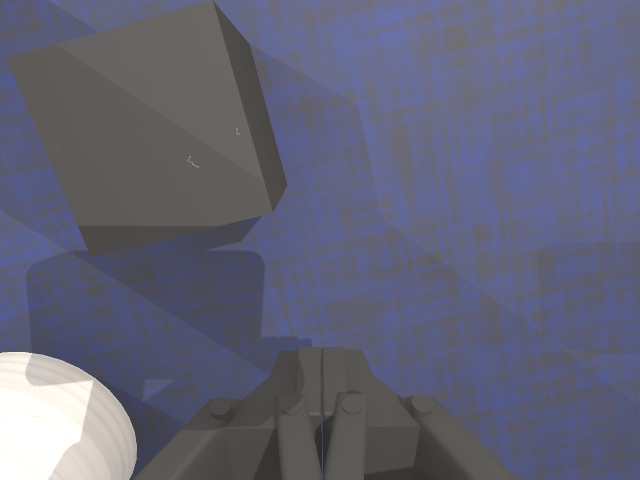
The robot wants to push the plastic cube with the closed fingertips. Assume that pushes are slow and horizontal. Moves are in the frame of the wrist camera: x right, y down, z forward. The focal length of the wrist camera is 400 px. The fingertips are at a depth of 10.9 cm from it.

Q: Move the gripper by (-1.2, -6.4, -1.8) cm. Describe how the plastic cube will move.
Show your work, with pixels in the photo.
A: The push goes from (321, 378) to (266, 124).
In the photo, it goes mostly up.
The center of mass is at (180, 136). Projected to the push's height, it's at (156, 138).
The push's line passes right of the center of mass.
Pushing up, right of the center of mass, turns it counterclockwise.
Answer: It slides, and turns counterclockwise by about 40° (seen from above).
